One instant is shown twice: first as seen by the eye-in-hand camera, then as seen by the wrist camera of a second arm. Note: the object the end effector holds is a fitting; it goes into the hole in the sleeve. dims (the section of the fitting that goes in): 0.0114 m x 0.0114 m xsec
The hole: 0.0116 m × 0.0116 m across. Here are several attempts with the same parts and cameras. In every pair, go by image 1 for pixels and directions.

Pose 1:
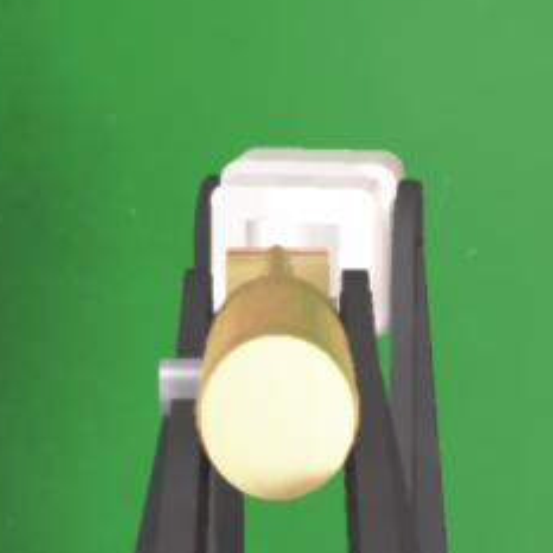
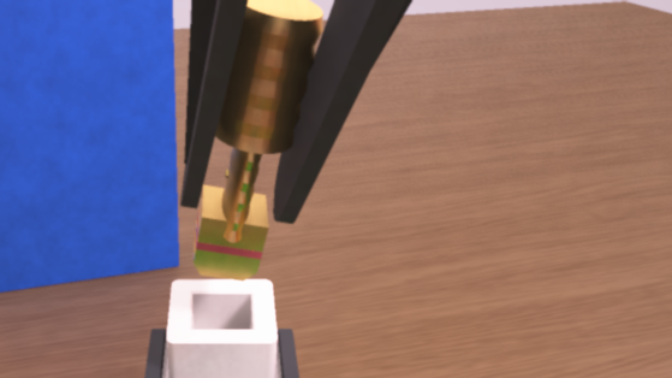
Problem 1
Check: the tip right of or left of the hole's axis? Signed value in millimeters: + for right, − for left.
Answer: 0.0

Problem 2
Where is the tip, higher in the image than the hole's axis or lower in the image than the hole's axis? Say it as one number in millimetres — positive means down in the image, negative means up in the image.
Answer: 0.0

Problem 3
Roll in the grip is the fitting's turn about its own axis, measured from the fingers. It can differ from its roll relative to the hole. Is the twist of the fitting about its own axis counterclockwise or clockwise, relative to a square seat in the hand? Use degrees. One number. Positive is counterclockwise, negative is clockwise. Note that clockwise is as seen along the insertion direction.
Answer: 0
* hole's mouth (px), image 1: [291, 268]
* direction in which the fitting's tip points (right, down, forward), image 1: [0.02, -0.18, 0.98]

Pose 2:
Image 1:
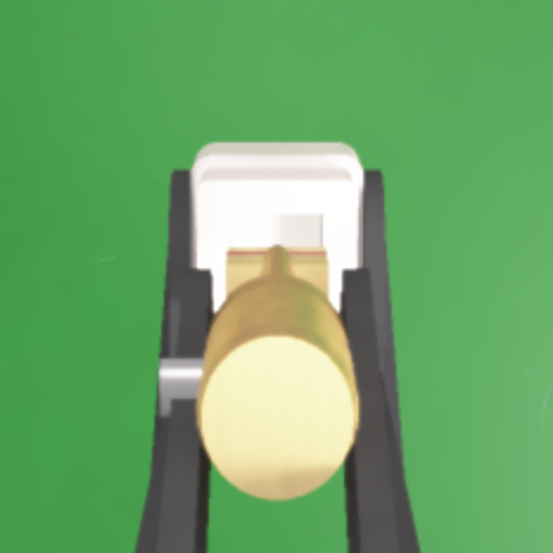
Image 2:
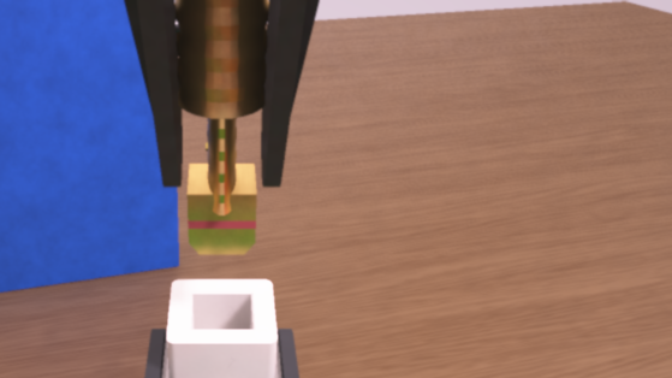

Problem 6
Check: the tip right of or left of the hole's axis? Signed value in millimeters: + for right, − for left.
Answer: 0.0

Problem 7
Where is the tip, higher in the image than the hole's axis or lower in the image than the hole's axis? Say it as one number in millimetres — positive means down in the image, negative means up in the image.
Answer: 0.0

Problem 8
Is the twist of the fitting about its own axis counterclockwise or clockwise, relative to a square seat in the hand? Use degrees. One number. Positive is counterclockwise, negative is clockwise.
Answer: 0
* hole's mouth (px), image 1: [276, 259]
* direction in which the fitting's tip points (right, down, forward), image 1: [0.02, -0.18, 0.98]
